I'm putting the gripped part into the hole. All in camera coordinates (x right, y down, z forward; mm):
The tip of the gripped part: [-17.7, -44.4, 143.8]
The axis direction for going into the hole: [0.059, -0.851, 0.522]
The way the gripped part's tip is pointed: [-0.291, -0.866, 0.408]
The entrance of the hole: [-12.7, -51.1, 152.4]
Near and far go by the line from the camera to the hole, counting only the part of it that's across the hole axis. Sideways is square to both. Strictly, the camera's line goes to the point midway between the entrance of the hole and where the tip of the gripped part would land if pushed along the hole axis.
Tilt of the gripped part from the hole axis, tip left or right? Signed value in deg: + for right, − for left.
-21
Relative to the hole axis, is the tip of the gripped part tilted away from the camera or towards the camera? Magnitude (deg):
Towards, 2°
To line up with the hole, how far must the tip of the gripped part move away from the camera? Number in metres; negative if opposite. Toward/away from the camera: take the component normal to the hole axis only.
0.003
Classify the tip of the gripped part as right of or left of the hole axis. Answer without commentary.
Left
